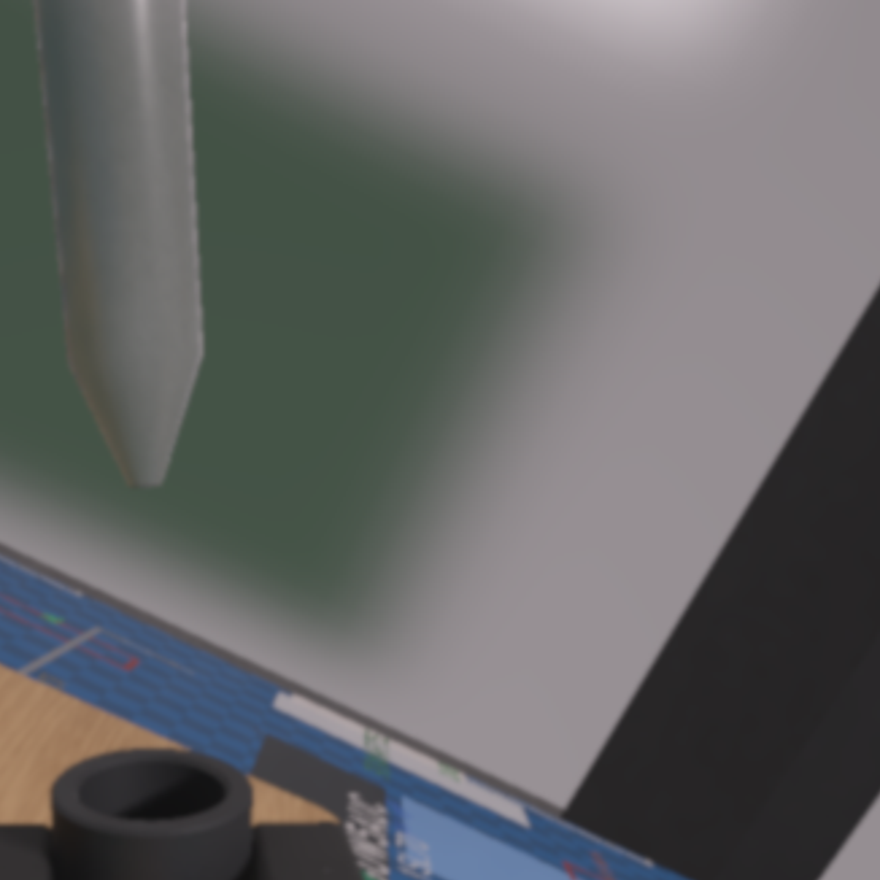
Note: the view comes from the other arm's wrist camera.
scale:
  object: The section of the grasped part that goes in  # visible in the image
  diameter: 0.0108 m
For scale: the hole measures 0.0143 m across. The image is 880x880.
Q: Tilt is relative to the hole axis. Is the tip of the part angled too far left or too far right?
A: Too far right
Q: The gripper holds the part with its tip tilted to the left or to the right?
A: The tip is tilted to the right.
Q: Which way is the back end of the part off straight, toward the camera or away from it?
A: Away from the camera, by 6°.
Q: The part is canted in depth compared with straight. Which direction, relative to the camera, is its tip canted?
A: Toward the camera
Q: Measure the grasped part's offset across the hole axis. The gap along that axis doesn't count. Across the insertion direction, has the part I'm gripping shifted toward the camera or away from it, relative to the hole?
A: It has shifted toward the camera.
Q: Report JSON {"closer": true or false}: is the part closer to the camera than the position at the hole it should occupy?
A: {"closer": true}
